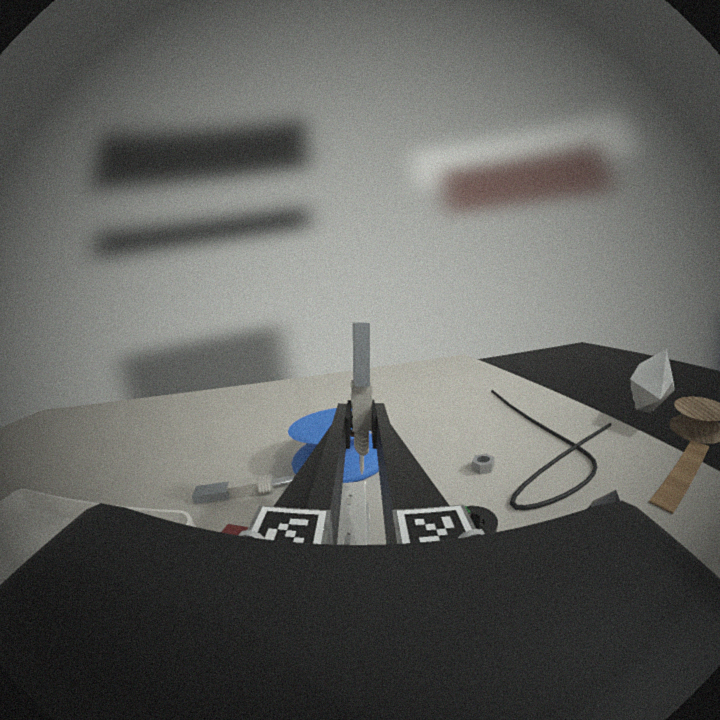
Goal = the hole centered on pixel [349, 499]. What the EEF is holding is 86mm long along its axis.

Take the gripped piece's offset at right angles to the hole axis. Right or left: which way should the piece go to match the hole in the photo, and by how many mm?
Left, 10 mm

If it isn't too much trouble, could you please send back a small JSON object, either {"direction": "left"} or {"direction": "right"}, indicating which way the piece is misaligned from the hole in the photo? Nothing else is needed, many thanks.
{"direction": "right"}

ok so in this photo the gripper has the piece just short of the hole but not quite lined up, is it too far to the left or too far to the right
too far to the right

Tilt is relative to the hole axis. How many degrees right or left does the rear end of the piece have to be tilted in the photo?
8° left.

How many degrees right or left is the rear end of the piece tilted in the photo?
8° right.

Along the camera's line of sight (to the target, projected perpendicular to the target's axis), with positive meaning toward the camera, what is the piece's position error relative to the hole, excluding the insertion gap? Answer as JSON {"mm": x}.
{"mm": -2}

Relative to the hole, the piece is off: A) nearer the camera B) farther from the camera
B

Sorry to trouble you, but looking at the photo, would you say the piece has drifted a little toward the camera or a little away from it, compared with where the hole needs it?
away
